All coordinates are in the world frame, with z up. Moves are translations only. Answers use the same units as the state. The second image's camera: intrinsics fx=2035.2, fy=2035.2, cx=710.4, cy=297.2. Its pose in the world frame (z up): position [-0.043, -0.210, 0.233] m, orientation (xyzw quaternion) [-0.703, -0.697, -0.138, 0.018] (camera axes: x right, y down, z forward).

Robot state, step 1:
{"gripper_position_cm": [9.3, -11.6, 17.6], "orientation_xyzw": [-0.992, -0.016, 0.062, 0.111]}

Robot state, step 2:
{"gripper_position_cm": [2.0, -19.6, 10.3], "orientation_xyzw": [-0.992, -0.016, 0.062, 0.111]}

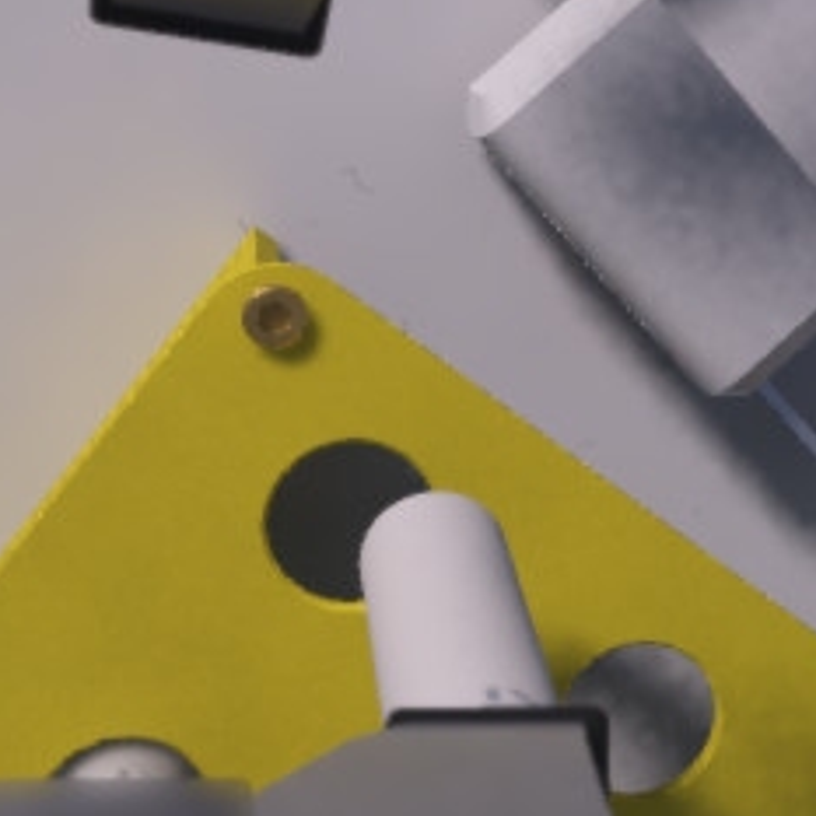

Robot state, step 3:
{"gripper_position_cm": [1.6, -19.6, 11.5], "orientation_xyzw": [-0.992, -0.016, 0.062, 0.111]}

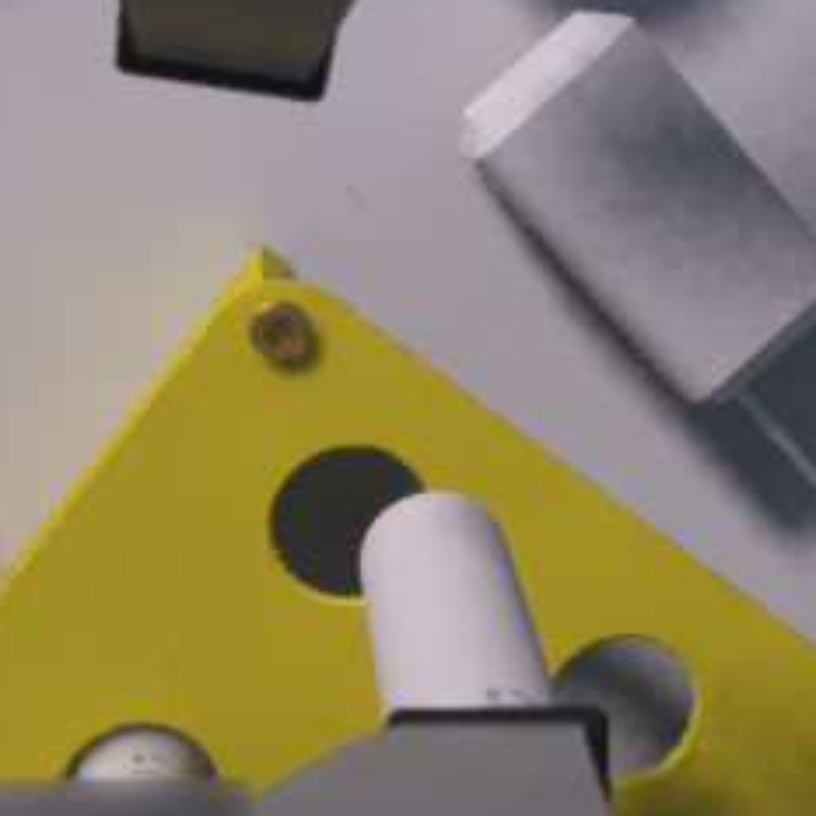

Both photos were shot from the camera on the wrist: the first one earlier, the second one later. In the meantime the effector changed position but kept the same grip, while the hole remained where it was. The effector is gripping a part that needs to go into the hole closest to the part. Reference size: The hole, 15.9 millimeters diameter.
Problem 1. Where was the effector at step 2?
[2.0, -19.6, 10.3]
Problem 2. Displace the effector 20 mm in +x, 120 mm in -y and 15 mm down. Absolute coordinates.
[3.6, -31.6, 10.0]
